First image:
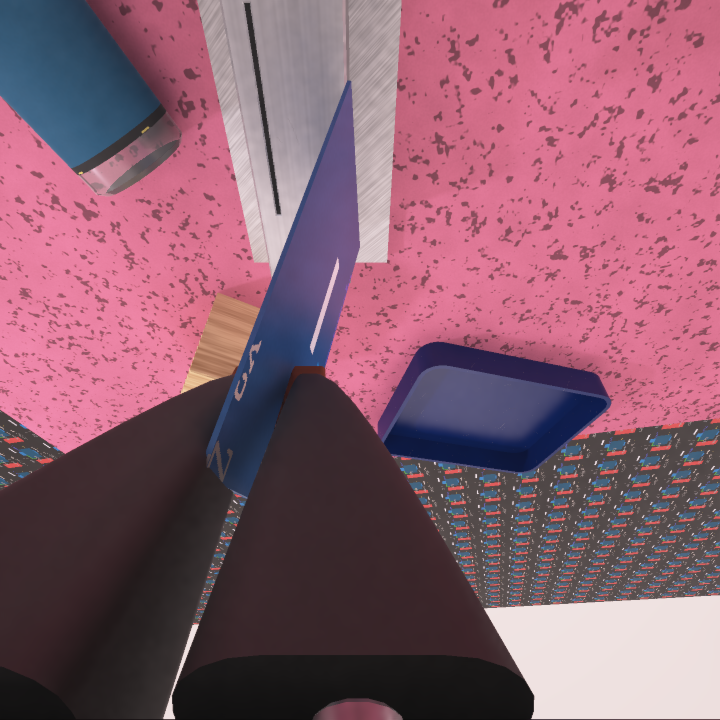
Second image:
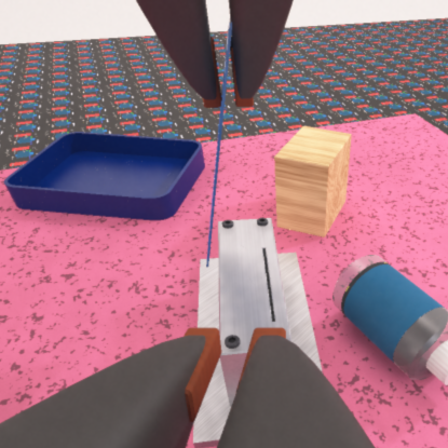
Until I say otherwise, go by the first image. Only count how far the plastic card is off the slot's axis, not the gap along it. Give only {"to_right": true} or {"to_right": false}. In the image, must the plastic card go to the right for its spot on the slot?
{"to_right": false}
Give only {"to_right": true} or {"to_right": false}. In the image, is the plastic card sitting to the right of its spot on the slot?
{"to_right": true}
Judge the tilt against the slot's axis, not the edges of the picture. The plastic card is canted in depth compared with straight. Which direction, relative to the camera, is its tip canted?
Toward the camera
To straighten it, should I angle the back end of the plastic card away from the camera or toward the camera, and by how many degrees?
Toward the camera, 21 degrees
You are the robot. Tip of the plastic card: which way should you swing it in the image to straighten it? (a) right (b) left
b
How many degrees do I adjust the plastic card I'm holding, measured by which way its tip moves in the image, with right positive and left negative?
-8°
